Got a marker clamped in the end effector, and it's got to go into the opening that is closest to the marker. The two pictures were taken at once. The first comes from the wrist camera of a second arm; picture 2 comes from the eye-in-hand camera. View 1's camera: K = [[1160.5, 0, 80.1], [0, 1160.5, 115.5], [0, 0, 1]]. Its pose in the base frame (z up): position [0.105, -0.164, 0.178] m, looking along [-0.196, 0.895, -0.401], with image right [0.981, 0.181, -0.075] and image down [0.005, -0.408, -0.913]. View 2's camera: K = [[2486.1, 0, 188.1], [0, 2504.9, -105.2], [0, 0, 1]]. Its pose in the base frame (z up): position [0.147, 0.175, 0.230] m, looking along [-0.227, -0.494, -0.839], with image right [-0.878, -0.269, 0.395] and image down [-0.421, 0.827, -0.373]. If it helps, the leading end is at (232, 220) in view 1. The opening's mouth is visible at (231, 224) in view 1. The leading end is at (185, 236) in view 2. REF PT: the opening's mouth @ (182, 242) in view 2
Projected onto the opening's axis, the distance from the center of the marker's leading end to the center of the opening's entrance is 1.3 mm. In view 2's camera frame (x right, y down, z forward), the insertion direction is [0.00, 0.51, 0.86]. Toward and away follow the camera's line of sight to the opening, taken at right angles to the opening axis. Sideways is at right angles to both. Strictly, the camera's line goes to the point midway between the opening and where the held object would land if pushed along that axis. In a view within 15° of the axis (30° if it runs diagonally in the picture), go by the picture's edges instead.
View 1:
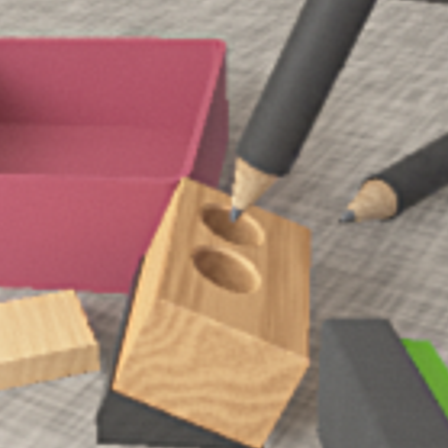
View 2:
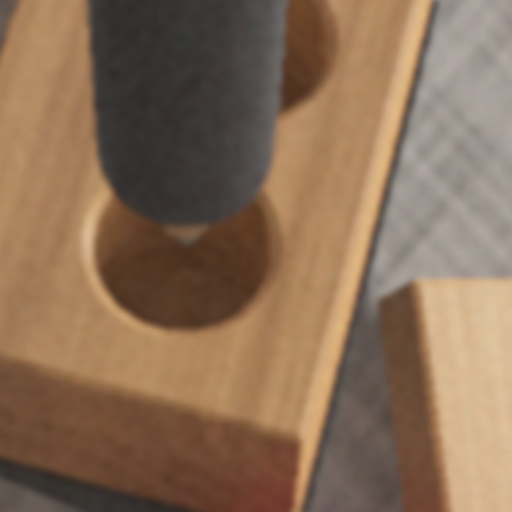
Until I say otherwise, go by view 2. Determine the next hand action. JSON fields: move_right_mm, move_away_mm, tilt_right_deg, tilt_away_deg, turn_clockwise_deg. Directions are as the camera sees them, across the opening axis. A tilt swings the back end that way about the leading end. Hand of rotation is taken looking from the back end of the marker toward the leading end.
{"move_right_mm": -0.3, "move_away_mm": 0.0, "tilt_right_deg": 0, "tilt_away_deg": 0, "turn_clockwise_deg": 0}
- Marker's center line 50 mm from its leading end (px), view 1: (317, 48)
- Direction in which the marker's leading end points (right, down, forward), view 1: [-0.33, 0.83, 0.45]
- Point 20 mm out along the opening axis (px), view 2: (181, 144)
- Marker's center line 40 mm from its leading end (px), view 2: (185, 20)
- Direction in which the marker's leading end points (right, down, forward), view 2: [0.00, 0.51, 0.86]
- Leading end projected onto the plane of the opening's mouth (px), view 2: (185, 242)
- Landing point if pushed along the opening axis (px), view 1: (230, 224)

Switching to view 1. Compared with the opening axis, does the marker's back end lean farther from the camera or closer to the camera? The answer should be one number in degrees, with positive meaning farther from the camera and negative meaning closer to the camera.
0

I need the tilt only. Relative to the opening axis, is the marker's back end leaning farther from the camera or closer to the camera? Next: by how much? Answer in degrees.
0 degrees
